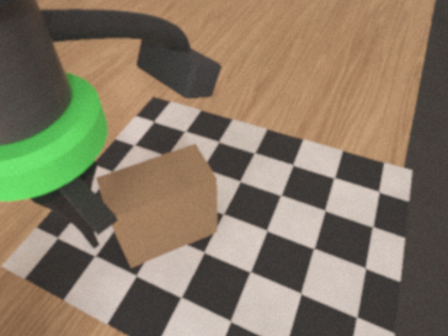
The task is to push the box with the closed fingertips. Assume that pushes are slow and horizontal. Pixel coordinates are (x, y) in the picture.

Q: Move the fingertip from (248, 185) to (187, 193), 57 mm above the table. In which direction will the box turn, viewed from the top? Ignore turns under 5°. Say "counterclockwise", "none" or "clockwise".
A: none
